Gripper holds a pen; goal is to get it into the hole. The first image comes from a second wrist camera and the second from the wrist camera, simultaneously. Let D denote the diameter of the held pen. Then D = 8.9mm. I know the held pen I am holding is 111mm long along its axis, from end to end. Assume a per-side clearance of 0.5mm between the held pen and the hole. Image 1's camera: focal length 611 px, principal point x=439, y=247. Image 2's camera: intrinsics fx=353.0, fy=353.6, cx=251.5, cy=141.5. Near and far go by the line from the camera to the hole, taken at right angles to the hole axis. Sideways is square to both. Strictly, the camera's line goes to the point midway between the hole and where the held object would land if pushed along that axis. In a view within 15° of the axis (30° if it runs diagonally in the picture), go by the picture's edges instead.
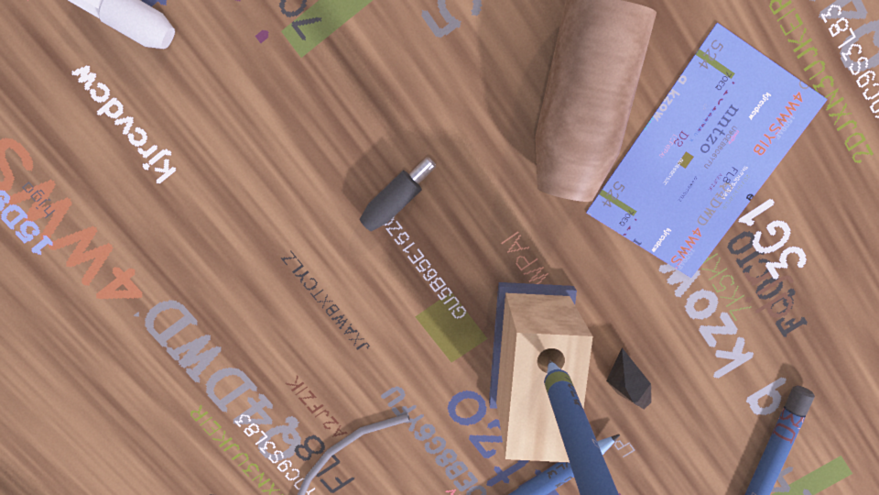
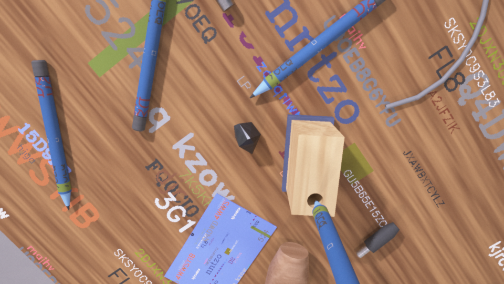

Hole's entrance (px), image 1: x=551, y=360
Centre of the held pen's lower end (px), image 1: x=550, y=361
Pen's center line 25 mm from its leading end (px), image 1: x=563, y=396
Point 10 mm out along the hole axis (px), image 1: x=555, y=374
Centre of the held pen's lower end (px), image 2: x=315, y=200
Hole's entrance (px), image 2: x=315, y=200
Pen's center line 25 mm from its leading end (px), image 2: x=323, y=220
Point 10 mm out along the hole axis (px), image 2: x=317, y=208
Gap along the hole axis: 0.2 mm
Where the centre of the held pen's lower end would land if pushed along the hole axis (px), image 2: x=315, y=200
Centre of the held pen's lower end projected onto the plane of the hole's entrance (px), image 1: x=550, y=361
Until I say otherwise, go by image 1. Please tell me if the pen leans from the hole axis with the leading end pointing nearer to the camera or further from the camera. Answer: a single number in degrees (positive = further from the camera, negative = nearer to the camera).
0.0
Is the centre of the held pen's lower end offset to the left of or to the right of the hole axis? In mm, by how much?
0.4 mm left
